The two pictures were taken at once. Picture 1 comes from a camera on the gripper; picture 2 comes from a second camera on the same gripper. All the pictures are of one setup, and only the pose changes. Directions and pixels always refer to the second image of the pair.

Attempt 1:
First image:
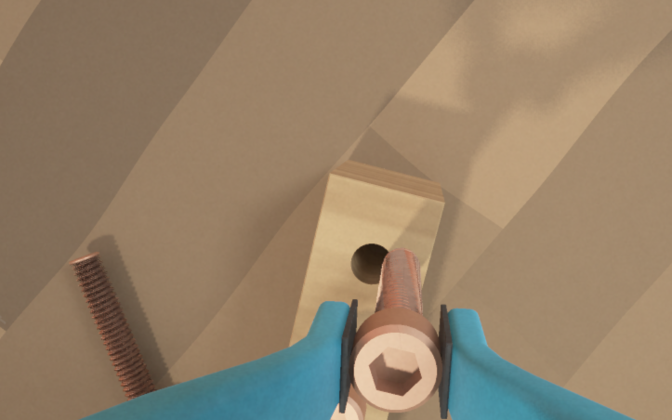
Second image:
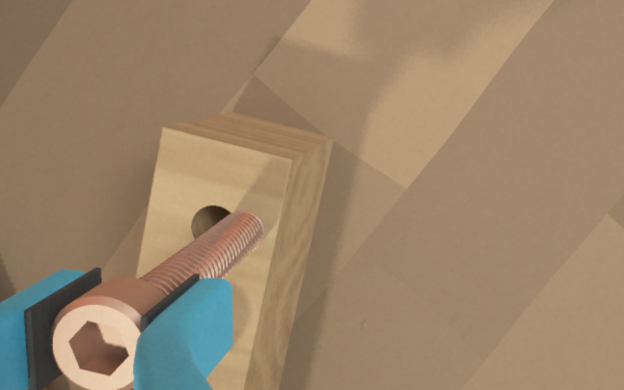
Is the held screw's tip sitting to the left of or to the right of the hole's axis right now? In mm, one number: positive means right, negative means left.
+8
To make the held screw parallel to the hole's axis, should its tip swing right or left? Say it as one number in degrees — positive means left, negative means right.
-1
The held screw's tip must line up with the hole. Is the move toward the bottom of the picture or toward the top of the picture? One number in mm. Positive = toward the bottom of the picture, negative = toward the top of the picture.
0
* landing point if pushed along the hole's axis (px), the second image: [247, 227]
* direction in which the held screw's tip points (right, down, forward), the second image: [0.01, -0.20, 0.98]

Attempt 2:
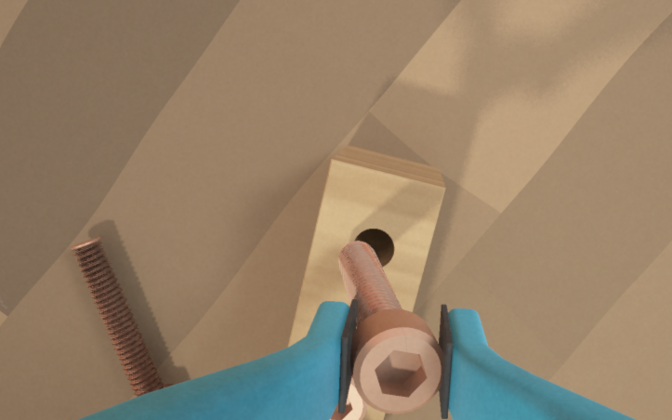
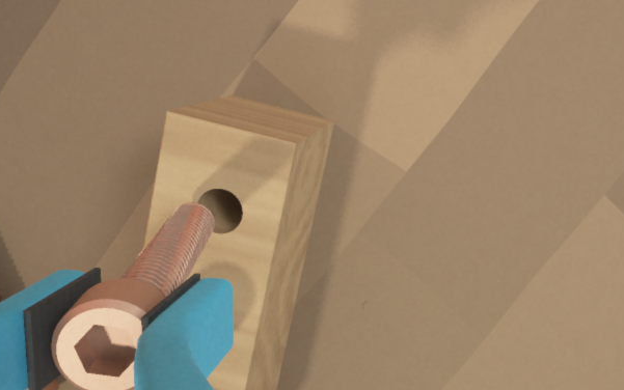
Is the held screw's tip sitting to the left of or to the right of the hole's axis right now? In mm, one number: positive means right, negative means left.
-4
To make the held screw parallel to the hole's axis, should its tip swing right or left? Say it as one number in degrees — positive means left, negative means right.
-11
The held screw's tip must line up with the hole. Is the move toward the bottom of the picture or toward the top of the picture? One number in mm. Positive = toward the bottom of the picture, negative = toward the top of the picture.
-1
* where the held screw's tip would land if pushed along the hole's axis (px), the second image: [203, 215]
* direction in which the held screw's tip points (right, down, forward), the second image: [-0.18, -0.23, 0.96]

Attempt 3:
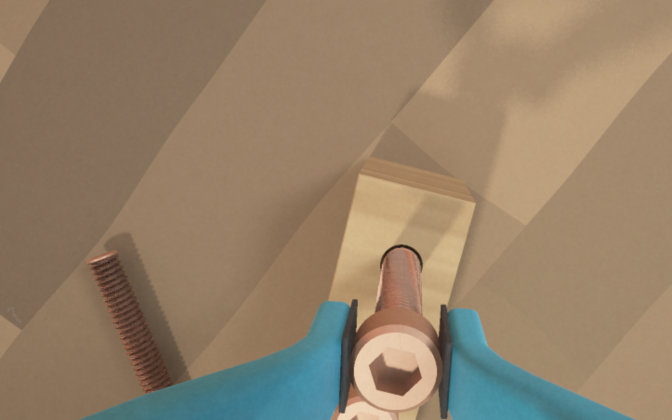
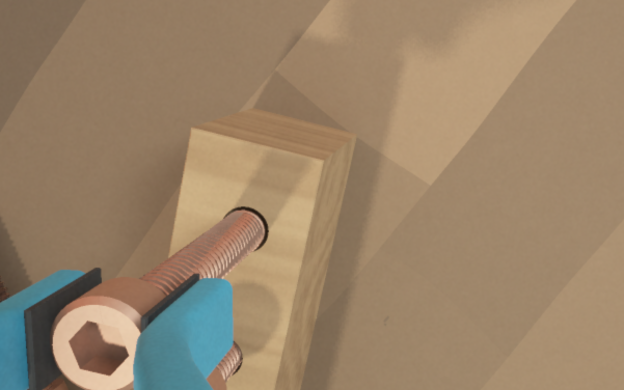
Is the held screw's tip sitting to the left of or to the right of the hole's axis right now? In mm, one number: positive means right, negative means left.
0
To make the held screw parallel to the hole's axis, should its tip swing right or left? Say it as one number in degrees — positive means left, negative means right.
0
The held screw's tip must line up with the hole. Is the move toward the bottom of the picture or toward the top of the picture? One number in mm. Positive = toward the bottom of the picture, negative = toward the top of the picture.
0
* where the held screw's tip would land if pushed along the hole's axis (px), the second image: [244, 229]
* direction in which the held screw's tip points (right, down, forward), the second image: [0.01, -0.20, 0.98]
